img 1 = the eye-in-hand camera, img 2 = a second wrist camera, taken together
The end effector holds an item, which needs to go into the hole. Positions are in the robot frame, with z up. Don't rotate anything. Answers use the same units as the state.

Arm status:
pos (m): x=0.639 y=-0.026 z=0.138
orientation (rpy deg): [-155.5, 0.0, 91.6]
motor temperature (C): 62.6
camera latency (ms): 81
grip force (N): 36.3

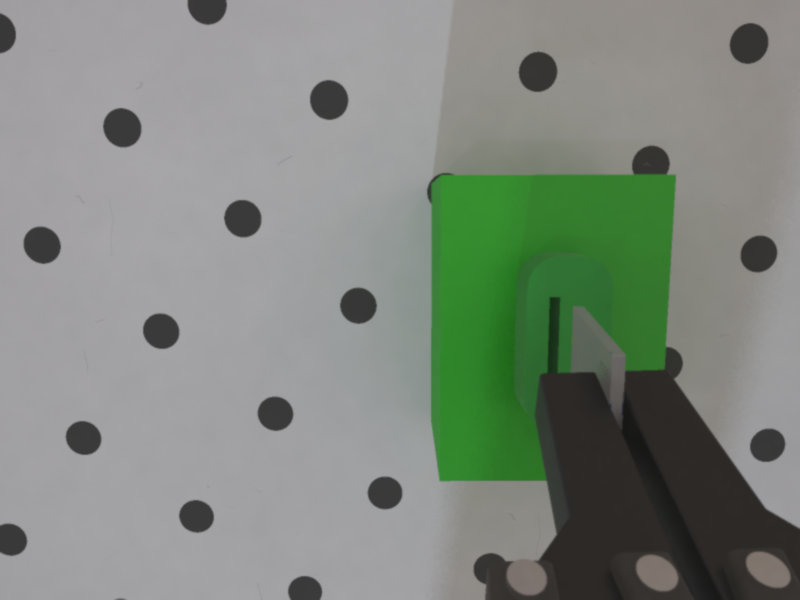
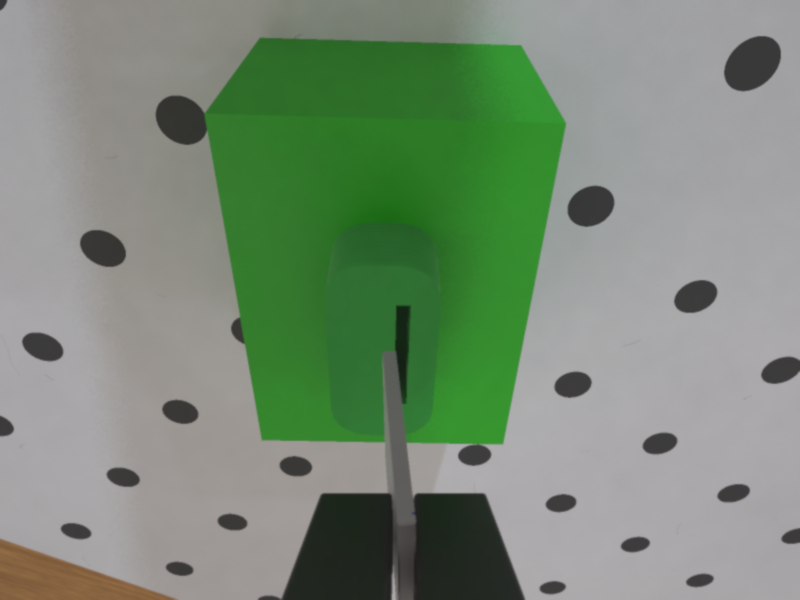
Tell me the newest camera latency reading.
81 ms
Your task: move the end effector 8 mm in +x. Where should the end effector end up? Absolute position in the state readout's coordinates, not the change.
x=0.647 y=-0.026 z=0.138
